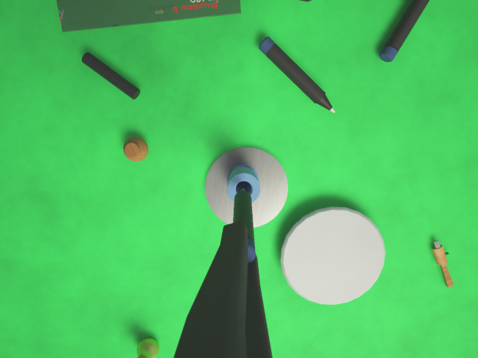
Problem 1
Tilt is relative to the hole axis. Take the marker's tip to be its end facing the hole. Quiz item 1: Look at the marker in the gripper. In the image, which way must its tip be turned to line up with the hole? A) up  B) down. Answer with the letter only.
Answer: B

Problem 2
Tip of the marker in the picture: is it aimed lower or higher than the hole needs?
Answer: higher
